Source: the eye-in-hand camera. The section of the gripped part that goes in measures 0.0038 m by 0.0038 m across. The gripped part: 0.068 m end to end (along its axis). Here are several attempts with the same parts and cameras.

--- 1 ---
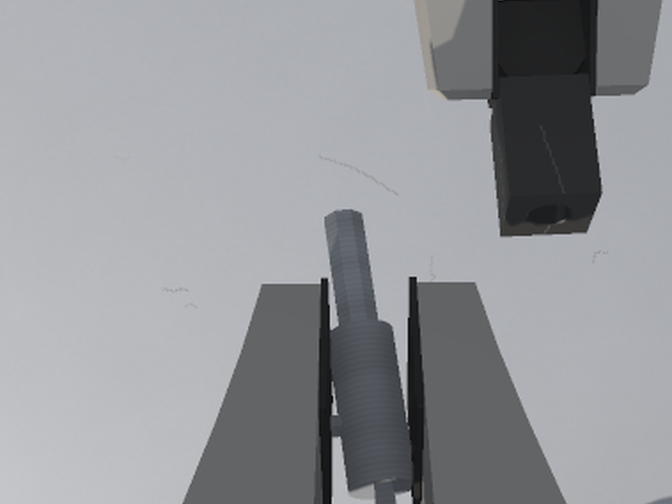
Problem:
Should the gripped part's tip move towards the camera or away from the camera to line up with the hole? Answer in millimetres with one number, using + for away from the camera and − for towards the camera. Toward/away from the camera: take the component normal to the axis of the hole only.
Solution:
4

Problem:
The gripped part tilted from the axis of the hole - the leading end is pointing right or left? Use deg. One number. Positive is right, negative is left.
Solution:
-5

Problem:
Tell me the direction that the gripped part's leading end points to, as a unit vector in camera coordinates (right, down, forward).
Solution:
[-0.15, -0.94, 0.29]

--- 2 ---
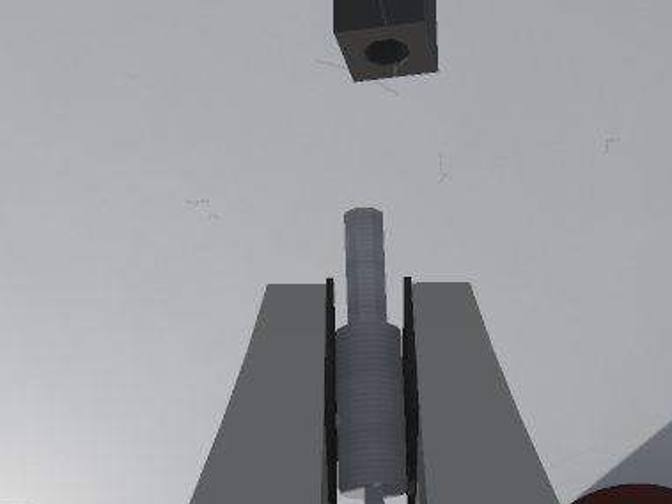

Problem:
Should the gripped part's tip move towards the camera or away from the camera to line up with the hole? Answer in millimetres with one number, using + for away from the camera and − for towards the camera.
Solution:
-1

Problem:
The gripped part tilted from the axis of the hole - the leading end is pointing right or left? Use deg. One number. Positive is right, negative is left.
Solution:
-1

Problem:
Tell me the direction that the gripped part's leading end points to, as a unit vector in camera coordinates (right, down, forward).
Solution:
[-0.04, -0.96, 0.26]

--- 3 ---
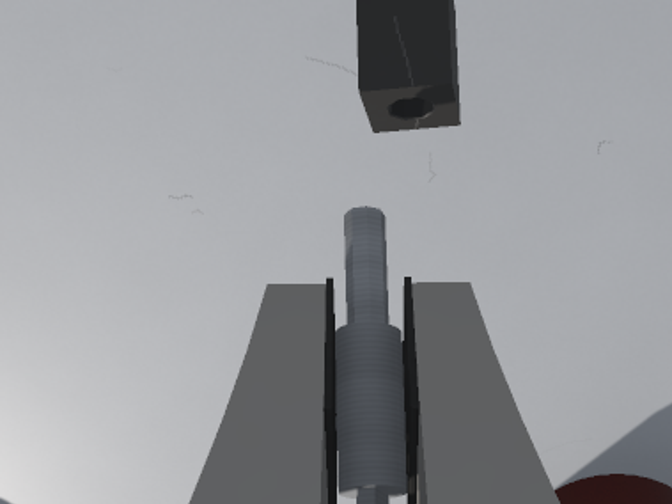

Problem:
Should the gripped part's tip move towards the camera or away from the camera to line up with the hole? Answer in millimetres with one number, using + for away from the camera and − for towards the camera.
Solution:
0

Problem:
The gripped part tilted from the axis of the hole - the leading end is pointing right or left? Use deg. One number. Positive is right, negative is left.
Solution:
0

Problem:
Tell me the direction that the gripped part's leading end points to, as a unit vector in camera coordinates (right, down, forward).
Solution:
[-0.04, -0.97, 0.25]

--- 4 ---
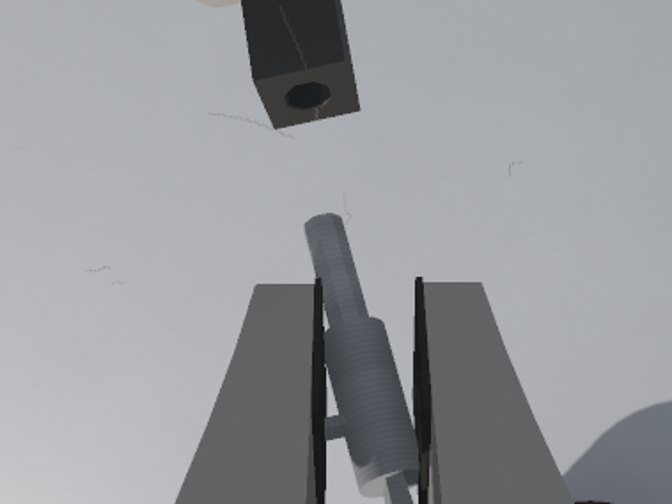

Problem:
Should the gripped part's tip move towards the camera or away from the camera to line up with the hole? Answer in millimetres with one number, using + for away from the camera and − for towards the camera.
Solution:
-4

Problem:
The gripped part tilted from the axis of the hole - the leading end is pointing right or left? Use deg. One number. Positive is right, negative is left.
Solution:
-5

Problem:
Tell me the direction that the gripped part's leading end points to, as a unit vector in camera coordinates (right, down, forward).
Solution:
[-0.26, -0.91, 0.33]
